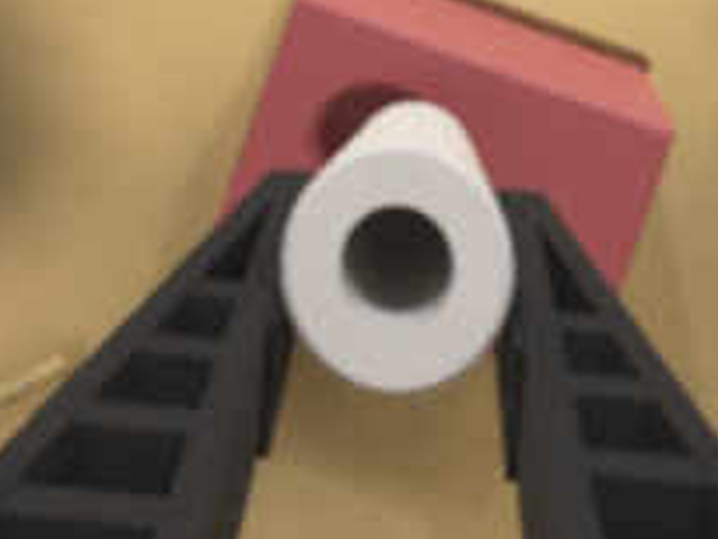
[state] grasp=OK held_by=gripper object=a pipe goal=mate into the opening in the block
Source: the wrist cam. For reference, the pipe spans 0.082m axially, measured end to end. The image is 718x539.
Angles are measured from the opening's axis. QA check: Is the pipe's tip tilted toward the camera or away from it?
The tip is tilted 16.1° away from the camera.
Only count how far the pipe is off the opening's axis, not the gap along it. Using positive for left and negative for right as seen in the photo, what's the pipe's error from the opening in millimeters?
-5.7 mm
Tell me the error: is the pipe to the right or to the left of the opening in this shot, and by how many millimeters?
To the right, 5.7 millimeters
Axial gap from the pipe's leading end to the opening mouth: 10.6 mm
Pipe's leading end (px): (413, 166)
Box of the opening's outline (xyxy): [315, 92, 435, 213]
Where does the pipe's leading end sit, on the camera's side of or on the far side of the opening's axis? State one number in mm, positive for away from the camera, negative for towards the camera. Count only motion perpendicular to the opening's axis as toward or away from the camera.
-2.7
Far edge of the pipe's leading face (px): (406, 232)
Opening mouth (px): (375, 153)
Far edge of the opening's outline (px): (369, 213)
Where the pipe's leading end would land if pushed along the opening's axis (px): (415, 139)
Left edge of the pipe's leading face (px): (353, 159)
